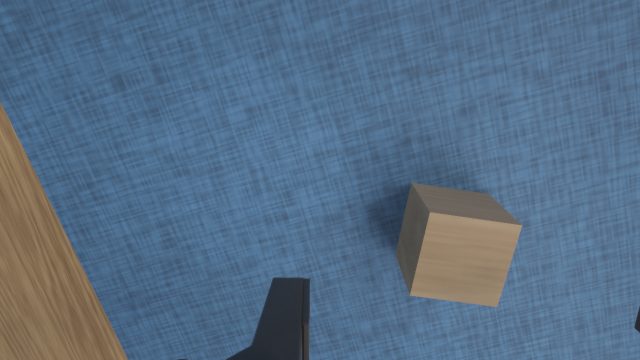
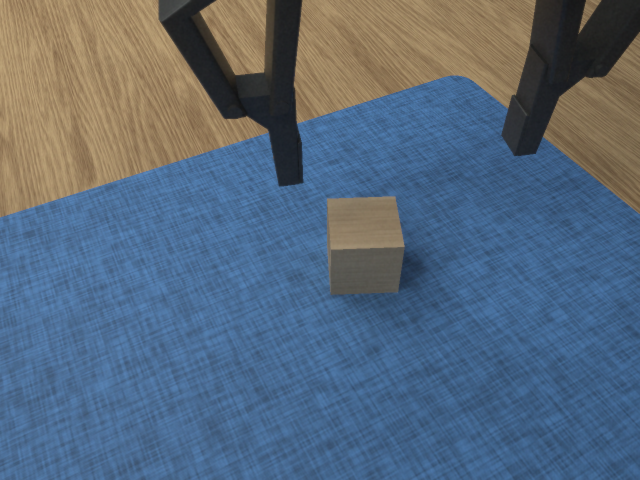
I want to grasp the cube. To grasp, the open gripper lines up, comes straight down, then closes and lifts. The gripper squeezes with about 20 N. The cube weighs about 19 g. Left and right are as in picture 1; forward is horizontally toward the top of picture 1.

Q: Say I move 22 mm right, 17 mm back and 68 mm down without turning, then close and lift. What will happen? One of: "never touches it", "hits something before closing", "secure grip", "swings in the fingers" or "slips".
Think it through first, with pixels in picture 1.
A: Open fingertips: (367, 244) and (573, 245)
Their height above the table: 7 mm
Way in: clear.
The fingers overlap it by 25 mm from their tips.
Width at the pads: 32 mm
Once gripped, the pads press on it head-on.
Weight: about 19 g
Center of mass: (451, 241), 6 mm horizontally from the middle of where it's gripped
The pads can hold that.
Answer: secure grip

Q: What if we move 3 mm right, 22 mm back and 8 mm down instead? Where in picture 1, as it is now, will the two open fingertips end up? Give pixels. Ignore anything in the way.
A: (322, 355) and (614, 357)
